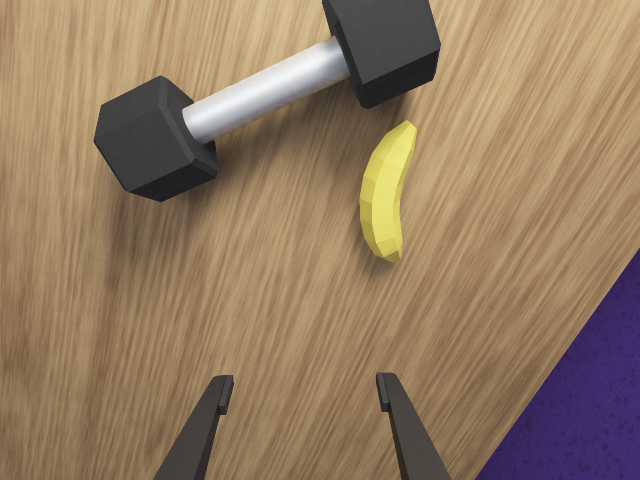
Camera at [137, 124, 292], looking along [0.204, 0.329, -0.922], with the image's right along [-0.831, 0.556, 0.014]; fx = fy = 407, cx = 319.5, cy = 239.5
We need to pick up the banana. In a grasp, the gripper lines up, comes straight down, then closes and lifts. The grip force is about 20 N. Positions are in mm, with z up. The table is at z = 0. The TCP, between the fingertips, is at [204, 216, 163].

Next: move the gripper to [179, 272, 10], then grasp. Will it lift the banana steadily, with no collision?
No.

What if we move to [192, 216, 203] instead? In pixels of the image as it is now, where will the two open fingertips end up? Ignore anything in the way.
[240, 455] and [429, 452]

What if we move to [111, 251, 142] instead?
[466, 300] and [599, 298]

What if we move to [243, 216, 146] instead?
[173, 391] and [297, 389]

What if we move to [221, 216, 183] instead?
[186, 439] and [343, 436]
